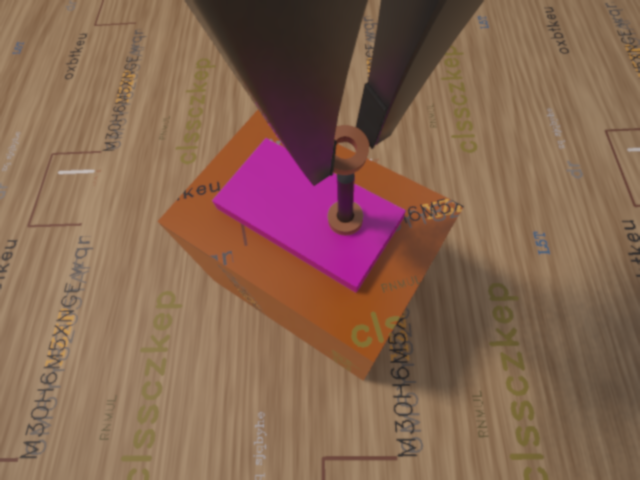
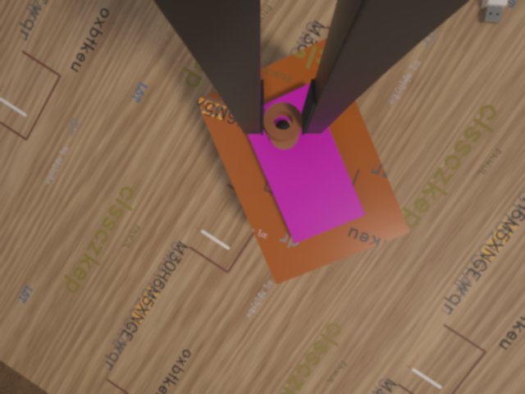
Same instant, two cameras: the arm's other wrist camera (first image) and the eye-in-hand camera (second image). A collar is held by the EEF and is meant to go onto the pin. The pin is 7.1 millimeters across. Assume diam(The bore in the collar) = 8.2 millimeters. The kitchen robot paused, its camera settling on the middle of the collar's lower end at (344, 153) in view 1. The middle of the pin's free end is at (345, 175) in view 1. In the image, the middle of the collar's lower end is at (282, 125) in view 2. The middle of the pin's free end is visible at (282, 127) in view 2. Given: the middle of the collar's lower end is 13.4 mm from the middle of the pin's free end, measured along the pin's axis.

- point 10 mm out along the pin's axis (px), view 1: (345, 160)
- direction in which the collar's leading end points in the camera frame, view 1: [-0.01, 0.17, 0.99]
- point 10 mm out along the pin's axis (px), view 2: (282, 124)
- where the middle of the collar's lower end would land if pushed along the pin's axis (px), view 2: (282, 129)
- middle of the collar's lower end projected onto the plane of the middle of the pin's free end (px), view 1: (344, 174)
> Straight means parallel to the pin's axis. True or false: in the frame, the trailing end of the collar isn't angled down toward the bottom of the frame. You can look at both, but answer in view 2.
True
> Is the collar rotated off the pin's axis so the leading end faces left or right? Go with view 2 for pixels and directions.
left
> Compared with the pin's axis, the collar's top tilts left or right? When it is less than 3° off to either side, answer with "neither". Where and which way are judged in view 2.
right
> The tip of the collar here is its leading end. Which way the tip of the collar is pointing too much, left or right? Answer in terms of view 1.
It points too much to the left.
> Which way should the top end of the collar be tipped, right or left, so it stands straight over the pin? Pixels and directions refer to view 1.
It should be tipped left.
